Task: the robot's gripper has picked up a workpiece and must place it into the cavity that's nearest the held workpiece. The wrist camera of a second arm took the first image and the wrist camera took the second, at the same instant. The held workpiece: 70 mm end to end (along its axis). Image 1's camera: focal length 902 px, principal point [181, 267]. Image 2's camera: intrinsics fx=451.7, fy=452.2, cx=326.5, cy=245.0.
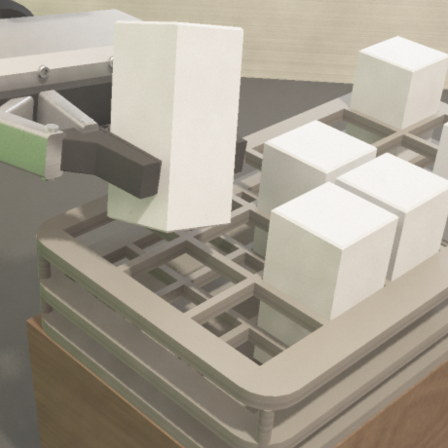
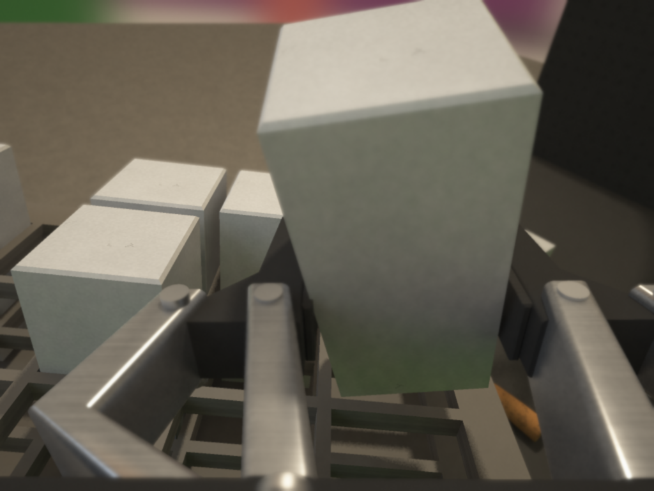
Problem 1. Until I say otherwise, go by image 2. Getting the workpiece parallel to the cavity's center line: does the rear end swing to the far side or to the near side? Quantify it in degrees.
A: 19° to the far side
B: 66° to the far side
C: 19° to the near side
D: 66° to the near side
A

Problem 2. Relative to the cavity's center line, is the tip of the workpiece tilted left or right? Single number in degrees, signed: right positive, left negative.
+11

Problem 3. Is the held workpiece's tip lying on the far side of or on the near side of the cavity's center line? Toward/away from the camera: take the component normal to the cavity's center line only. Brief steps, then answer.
Image 2: tip at [405, 332], cavity at [389, 356]
Image 1: tip at [168, 221], cavity at [185, 274]
Let g be the gap along the axis, d the offset away from image 2's camera, and s the offset to the right in image 2
s ≈ 2.6 mm
In image 2 it looks 6.6 mm out along the axis: 0.74 g + 0.68 d - 0.01 s = 6.6
In image 1 it looks 19.0 mm out along the axis: 0.81 g - 0.51 d - 0.29 s = 19.0
Solving: g = 18.1 mm, d = -10.0 mm
So: near side
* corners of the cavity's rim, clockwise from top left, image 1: [122, 271], [186, 239], [247, 277], [183, 313]
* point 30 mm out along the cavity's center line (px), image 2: [410, 268]
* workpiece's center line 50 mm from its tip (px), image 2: [392, 165]
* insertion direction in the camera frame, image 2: [-0.11, 0.86, 0.51]
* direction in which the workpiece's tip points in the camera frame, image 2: [0.17, 0.69, 0.71]
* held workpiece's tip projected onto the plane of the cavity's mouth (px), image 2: [392, 384]
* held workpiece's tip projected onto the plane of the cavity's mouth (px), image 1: [166, 262]
